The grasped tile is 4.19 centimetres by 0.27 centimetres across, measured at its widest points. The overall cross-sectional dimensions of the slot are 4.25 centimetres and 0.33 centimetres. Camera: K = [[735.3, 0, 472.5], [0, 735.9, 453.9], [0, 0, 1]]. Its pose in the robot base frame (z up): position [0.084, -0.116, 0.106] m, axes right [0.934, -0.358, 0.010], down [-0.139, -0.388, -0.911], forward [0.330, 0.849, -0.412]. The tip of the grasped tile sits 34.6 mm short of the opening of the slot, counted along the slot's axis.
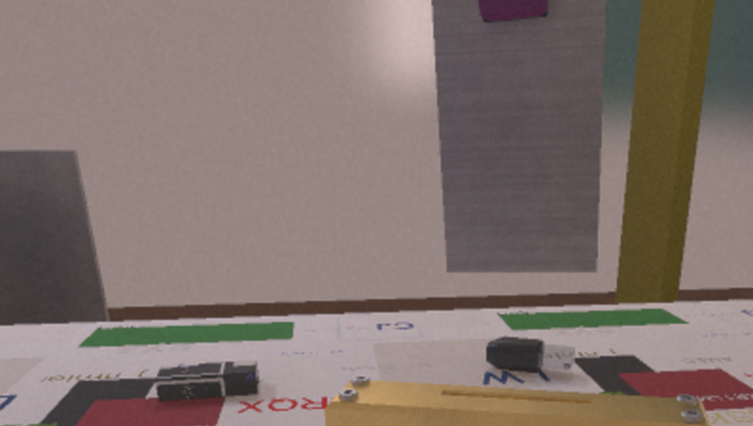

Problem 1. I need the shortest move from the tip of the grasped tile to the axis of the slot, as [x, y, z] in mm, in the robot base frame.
[-2.8, -6.2, 0.0]

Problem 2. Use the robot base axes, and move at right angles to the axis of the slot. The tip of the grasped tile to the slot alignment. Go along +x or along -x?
-x

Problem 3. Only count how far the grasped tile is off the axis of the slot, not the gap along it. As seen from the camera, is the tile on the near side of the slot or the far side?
far

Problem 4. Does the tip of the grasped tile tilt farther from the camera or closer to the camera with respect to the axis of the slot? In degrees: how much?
farther, 2.5 degrees

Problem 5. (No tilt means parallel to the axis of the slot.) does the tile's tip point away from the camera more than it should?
yes

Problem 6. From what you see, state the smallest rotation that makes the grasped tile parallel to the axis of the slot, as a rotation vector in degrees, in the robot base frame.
[-1, 4, 0]

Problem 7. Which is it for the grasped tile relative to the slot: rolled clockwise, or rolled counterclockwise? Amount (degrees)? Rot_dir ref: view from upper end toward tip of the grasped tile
clockwise, 1.5 degrees

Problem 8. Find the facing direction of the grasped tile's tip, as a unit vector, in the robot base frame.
[0.06, 0.02, -1.00]

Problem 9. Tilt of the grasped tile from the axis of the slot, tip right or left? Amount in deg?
right, 2.8 degrees

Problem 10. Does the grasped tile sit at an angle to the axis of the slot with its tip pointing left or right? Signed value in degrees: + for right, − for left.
2.8

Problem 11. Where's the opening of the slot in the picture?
(516, 396)

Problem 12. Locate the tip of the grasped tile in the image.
(521, 271)

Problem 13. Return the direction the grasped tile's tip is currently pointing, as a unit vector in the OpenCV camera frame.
[0.04, 0.89, 0.45]

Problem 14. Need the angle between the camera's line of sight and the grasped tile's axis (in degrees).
77.1 degrees

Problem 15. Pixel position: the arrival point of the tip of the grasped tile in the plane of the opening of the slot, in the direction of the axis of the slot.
(516, 388)

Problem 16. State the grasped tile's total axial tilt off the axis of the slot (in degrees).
3.8 degrees
